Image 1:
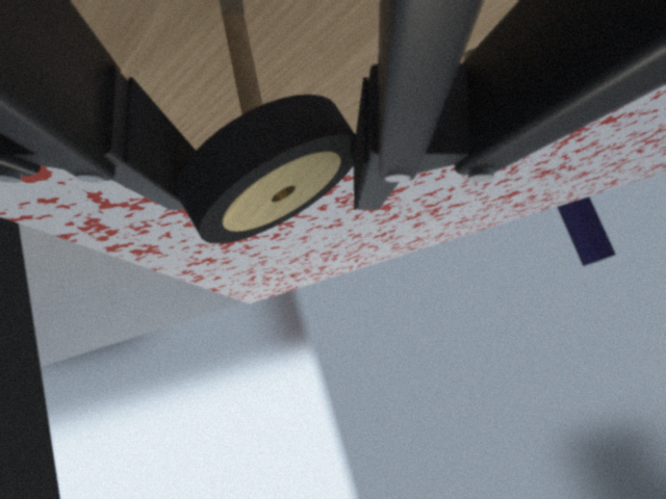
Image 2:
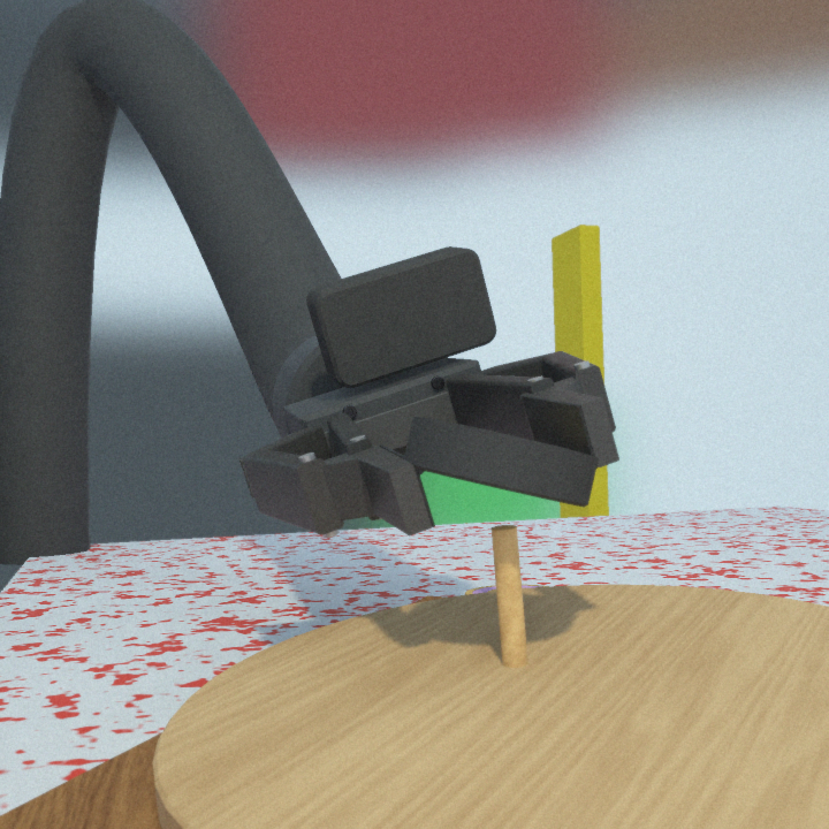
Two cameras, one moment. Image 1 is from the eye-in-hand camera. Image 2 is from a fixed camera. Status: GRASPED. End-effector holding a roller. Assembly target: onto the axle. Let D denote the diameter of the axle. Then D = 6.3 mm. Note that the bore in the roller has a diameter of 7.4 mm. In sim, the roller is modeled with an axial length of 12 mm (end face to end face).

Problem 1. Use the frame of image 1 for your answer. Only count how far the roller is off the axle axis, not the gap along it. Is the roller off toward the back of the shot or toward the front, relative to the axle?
Toward the front
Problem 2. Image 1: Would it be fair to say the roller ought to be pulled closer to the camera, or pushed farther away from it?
pushed
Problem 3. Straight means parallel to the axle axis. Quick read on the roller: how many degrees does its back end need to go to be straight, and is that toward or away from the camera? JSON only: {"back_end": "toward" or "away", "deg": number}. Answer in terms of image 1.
{"back_end": "away", "deg": 4}
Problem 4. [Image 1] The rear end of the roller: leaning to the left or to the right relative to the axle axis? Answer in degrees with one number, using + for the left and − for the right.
-19
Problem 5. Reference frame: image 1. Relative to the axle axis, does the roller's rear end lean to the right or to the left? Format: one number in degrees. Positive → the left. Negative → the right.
-19
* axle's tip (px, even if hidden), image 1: [256, 129]
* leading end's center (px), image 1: [259, 155]
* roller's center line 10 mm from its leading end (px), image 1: [278, 186]
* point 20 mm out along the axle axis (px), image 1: [270, 197]
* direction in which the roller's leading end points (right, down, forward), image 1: [-0.52, -0.84, 0.17]
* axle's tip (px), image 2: [503, 527]
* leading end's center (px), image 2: [494, 486]
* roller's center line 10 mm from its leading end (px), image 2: [502, 447]
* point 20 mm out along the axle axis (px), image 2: [497, 447]
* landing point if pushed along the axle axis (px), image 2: [497, 524]
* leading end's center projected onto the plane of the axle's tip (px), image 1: [252, 121]
